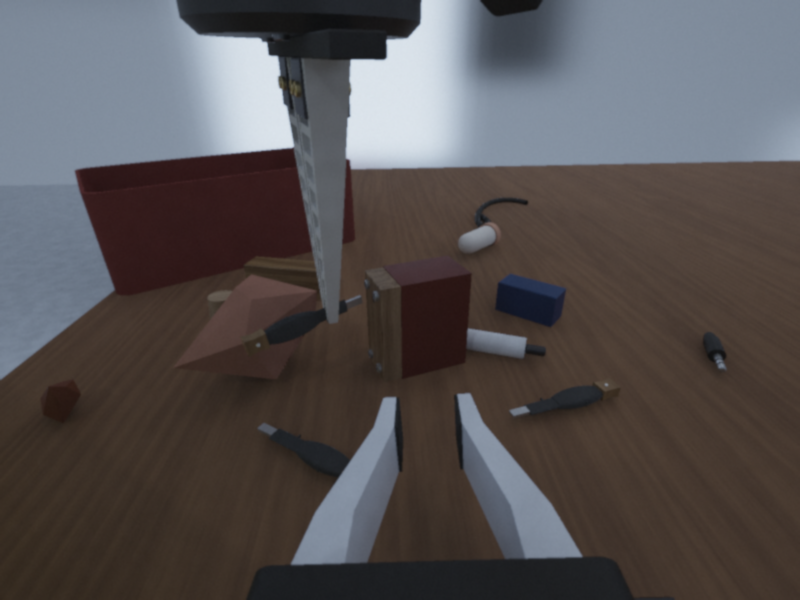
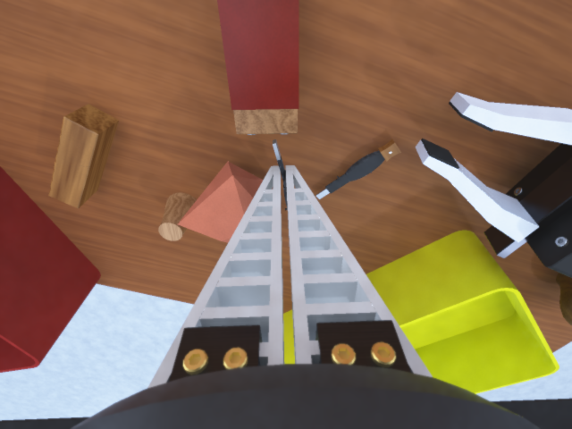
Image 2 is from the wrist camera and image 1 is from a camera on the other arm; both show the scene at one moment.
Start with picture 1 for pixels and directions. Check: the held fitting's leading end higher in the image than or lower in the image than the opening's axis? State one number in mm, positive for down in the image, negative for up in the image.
-0.7

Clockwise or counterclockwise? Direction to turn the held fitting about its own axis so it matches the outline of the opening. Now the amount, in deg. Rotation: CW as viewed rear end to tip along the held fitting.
Can't tell exactly from this view: probably between 5° clockwise and 27° counterclockwise. I'd look again from closer, or from another side.

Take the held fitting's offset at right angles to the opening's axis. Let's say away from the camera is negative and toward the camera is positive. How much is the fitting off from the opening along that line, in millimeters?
+2.0 mm

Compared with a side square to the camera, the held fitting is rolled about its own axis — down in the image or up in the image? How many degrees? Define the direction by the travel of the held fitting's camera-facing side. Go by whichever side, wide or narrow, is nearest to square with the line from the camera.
Unclear from this view: probably between 21° down and 81° down. I'd look again from closer, or from another side.

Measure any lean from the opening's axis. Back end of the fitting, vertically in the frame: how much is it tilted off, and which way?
11°, down

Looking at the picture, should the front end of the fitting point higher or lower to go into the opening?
lower

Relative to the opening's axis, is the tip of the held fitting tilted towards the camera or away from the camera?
Away

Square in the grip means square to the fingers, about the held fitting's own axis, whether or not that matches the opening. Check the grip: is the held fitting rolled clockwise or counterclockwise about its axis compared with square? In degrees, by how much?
Hard to tell from this view: somewhere between 10° clockwise and 22° counterclockwise. A closer look or another angle would help.
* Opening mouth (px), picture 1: (373, 298)
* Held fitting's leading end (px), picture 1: (361, 299)
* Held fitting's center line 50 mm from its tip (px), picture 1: (261, 340)
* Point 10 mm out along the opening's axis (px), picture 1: (353, 302)
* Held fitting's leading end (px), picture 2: (274, 141)
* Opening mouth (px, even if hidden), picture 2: (270, 125)
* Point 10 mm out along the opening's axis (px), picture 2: (271, 147)
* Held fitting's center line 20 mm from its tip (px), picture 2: (284, 177)
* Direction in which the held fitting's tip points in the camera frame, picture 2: [-0.22, -0.72, -0.66]
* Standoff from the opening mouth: 6.5 mm
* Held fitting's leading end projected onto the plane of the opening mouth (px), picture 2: (273, 127)
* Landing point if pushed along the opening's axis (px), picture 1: (374, 296)

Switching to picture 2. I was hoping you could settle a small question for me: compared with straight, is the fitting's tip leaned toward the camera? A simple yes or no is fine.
Yes

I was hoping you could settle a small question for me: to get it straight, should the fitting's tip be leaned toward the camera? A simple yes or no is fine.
No

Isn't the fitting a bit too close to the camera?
Yes
